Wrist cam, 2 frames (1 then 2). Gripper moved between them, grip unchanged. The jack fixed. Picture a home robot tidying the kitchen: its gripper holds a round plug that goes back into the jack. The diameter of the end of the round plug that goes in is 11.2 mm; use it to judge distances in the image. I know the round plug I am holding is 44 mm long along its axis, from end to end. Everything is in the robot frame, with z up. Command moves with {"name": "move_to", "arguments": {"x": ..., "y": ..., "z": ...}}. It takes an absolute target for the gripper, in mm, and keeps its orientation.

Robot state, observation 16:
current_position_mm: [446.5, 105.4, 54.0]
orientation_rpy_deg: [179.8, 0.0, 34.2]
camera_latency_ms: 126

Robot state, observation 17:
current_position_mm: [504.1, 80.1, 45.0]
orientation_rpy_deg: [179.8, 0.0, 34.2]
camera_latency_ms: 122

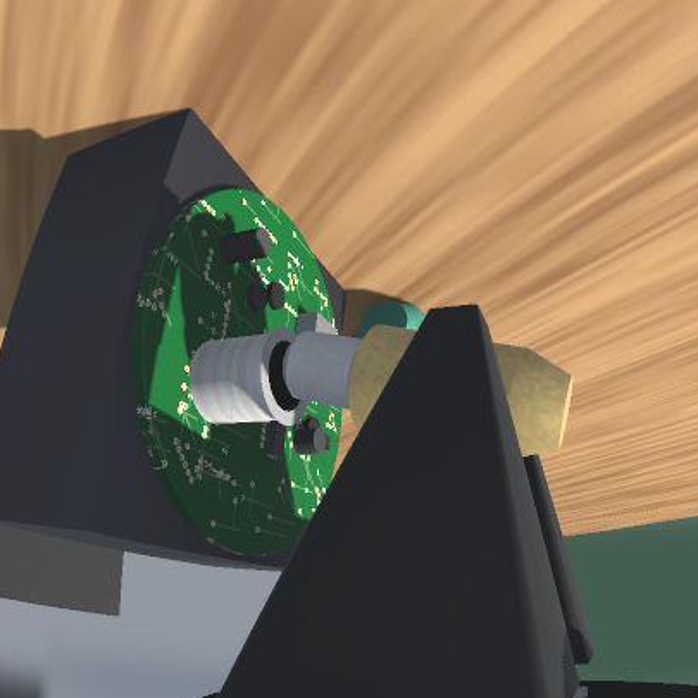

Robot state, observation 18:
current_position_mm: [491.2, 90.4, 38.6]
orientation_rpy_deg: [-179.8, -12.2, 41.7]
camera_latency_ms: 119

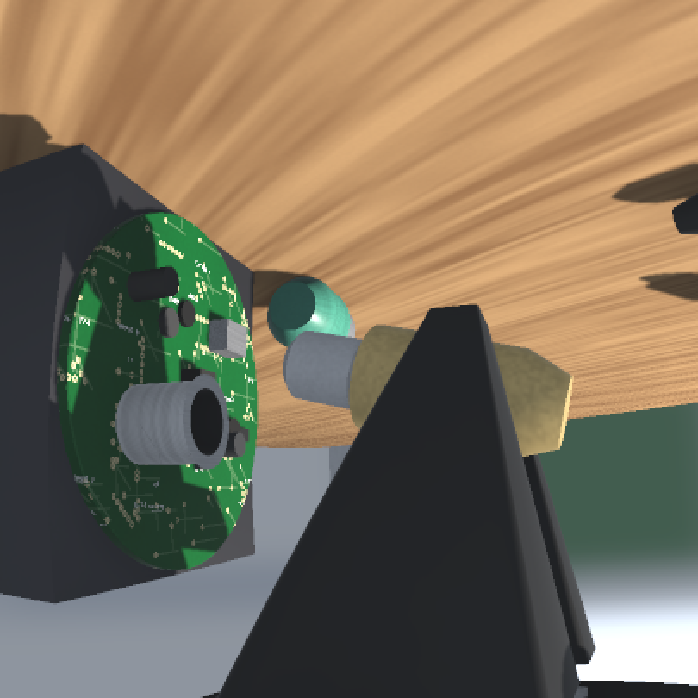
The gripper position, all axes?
[491.2, 90.4, 38.6]
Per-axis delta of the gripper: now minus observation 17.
[-12.9, 10.3, -6.4]
